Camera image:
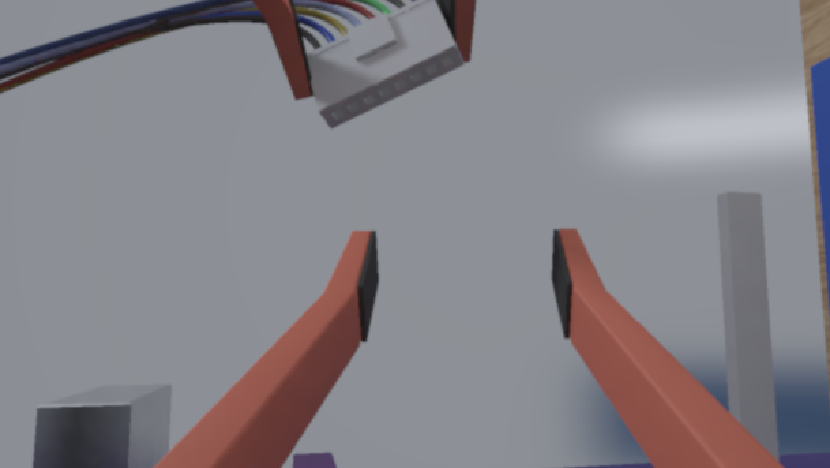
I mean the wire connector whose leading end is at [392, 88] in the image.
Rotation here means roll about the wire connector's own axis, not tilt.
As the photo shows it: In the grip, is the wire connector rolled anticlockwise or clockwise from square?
anticlockwise
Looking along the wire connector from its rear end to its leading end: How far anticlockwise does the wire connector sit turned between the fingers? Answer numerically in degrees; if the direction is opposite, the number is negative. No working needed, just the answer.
-18
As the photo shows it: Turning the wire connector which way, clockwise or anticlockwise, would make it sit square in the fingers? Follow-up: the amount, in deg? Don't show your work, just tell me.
clockwise, 18°
